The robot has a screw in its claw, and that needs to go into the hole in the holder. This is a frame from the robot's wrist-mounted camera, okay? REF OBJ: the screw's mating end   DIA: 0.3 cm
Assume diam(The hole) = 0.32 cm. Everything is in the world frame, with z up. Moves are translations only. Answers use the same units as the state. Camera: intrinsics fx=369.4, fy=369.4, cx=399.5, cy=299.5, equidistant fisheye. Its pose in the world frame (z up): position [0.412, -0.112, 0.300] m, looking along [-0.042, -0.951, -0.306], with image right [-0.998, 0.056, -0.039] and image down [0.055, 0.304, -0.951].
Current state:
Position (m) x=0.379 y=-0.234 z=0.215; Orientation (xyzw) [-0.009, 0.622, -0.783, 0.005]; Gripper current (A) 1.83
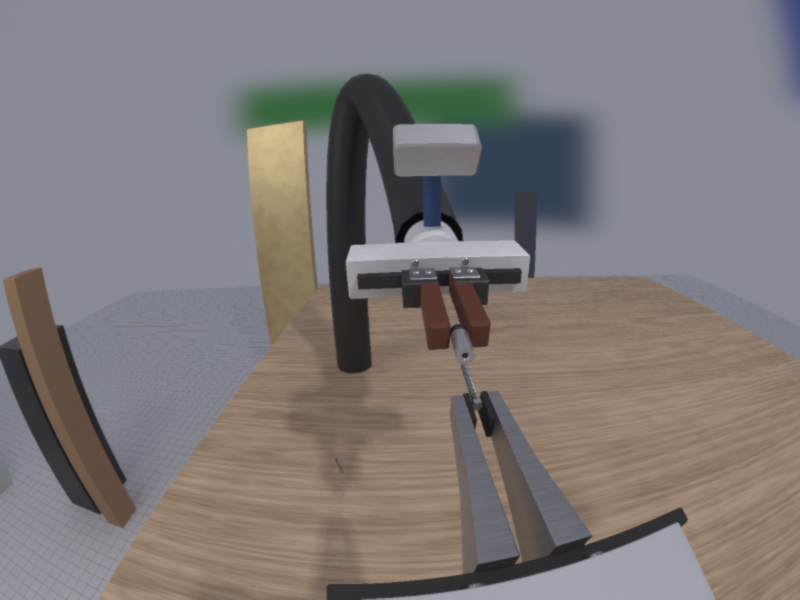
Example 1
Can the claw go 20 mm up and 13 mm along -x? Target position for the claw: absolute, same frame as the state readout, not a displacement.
x=0.366 y=-0.234 z=0.235

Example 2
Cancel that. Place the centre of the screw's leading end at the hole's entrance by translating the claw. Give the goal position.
x=0.376 y=-0.242 z=0.215
